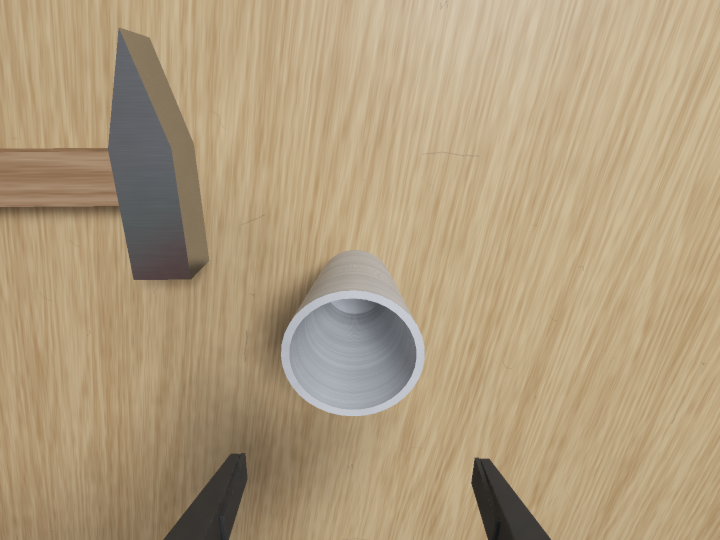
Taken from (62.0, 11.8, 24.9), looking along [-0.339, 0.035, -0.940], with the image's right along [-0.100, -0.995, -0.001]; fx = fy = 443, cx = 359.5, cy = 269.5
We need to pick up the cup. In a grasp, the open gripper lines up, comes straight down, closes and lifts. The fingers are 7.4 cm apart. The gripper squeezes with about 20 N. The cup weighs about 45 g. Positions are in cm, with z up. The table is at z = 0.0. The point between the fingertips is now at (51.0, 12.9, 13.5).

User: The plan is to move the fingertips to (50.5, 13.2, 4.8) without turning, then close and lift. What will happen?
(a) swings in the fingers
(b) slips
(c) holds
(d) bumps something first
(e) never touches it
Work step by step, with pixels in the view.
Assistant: Open fingertips: (284, 347) and (427, 350)
Their height above the table: 4.8 cm
Way in: clear.
The fingers overlap it by 3.6 cm from their tips.
Width at the pads: 5.4 cm
Once gripped, the pads press on it about 10° from head-on.
Weight: about 45 g
Center of mass: (354, 312), 1.7 cm horizontally from the middle of where it's gripped
The pads can hold that.
Answer: c

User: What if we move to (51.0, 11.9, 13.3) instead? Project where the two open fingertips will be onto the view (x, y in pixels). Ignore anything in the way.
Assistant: (277, 459) and (501, 464)
